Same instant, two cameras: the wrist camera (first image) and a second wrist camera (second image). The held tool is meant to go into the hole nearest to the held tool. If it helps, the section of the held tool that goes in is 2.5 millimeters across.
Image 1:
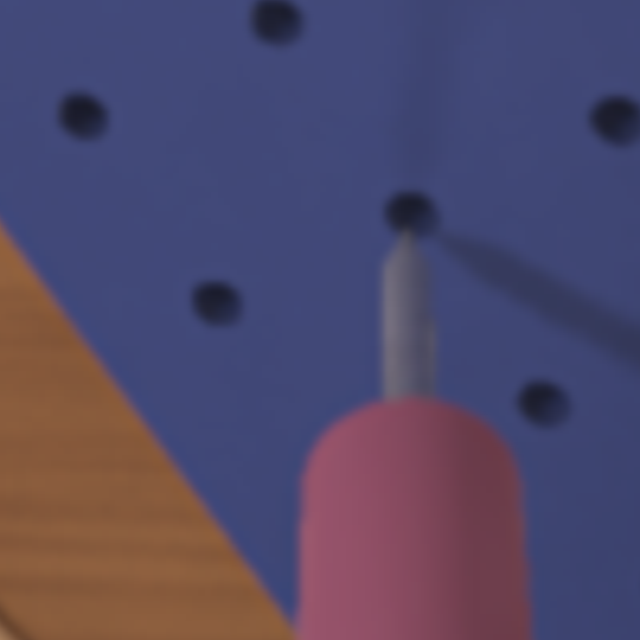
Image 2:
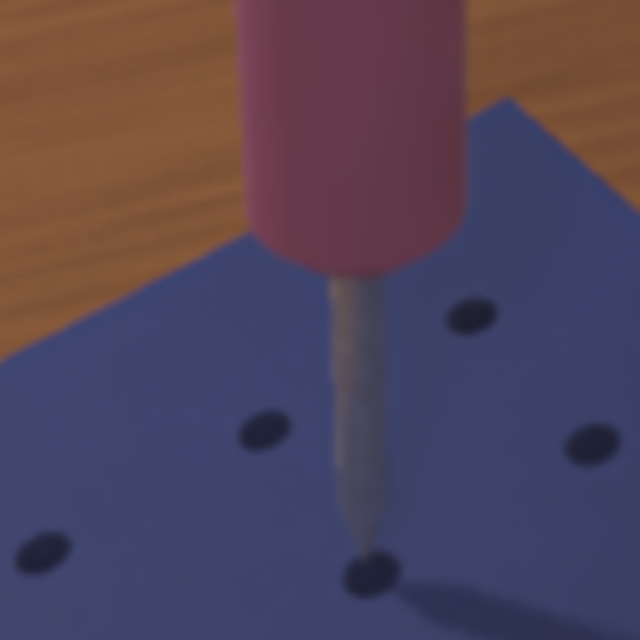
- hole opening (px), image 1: (412, 215)
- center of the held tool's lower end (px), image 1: (407, 233)
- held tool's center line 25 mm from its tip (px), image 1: (413, 535)
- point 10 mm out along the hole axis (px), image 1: (373, 327)
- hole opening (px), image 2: (371, 574)
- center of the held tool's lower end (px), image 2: (364, 556)
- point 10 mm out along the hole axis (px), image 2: (323, 429)
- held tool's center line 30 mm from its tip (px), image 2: (352, 53)
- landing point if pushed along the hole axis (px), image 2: (371, 577)
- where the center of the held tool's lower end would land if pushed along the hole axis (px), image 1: (412, 218)
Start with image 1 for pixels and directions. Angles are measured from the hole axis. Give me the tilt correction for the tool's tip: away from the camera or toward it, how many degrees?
Toward the camera, 6°
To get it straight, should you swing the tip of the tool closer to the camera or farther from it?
closer
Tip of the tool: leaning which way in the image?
Left
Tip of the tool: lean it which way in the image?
Right
